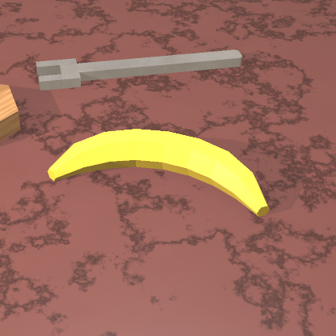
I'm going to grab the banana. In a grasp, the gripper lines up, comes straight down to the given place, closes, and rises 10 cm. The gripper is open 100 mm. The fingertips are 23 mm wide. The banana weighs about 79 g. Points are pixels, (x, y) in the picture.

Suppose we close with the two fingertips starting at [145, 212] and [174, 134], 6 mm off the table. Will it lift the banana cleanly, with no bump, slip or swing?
Yes
